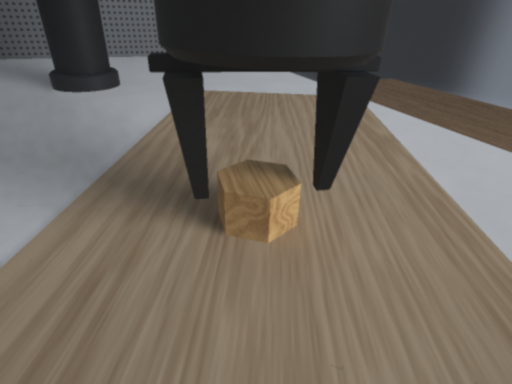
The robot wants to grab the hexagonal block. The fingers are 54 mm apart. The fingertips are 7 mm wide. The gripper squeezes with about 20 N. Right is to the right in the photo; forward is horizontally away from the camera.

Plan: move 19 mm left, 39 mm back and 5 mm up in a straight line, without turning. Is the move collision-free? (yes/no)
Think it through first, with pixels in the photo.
Path of the gripper's tip: (263, 191) to (217, 229)
Height above the table: 22 mm to 27 mm
Nothing is in the way.
Answer: yes
